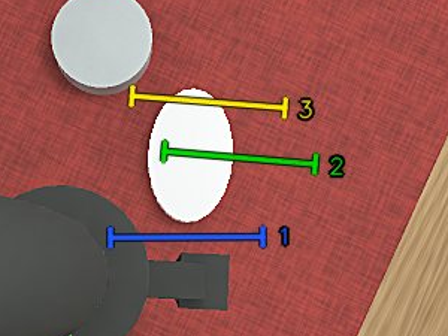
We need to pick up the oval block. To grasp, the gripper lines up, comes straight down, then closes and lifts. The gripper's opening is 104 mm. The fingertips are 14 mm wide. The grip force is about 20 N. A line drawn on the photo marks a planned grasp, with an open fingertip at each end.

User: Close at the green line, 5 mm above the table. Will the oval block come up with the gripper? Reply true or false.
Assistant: false
